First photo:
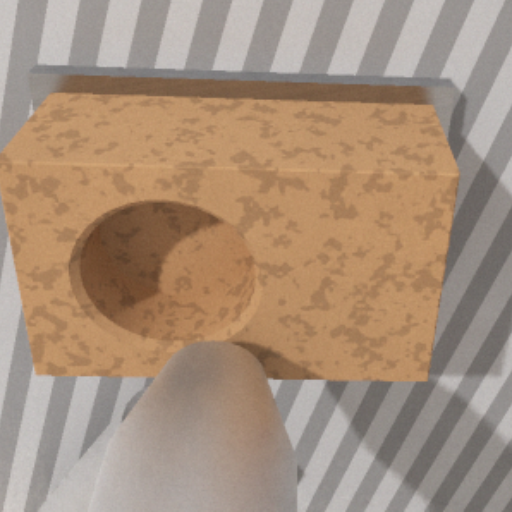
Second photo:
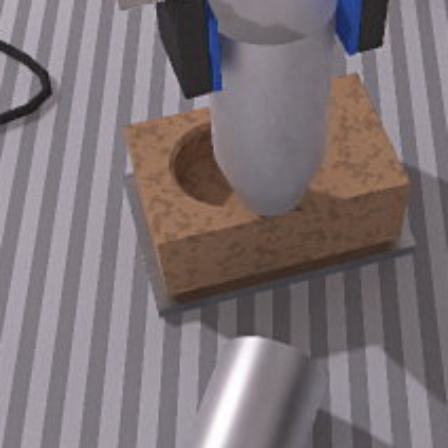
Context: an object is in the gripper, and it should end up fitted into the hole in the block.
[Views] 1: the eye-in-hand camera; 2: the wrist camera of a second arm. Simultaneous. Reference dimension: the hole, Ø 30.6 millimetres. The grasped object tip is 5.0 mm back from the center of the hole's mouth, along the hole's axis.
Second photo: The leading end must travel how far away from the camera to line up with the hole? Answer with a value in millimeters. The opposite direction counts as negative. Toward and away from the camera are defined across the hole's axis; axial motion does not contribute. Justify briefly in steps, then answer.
The second photo: leading end at (270,190), hole at (225,161)
The first photo: leading end at (214,379), hole at (166,280)
Let g be the gap along the axis, d the offset away from the second photo's camera, and s the offset to the right in the second photo
s ≈ 12.4 mm
In the second photo it looks -8.8 mm out along the axis: 0.65 g + 0.76 d - 0.03 s = -8.8
In the first photo it looks 14.7 mm out along the axis: 0.66 g - 0.75 d - 0.02 s = 14.7
Solving: g = 5.1 mm, d = -15.4 mm
So: +15.4
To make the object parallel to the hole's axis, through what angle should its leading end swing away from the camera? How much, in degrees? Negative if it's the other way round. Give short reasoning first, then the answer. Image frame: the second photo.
If it were straight, the object would be seen about 39° from end-on
It's seen about 40° from end-on
Its rear end leans 40 - 39 = 1° away from the camera, so its leading end points towards the camera
So: +1
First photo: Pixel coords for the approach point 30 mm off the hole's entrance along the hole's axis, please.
(125,429)
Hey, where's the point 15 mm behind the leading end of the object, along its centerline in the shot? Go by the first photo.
(203,453)
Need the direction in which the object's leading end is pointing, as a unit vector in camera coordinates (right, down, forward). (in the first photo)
[-0.03, -0.42, 0.91]
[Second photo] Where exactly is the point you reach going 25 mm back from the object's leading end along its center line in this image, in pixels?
(269,126)
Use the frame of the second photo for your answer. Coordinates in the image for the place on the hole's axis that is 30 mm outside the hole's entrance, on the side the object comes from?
(219,86)
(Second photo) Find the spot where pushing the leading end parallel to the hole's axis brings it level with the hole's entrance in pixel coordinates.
(270,201)
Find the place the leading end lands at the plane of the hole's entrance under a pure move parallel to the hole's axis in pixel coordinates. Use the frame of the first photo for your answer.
(217,358)
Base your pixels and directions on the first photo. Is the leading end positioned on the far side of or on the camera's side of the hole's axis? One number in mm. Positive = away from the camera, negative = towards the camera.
+16.0
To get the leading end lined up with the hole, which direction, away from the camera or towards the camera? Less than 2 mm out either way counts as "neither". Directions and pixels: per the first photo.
towards
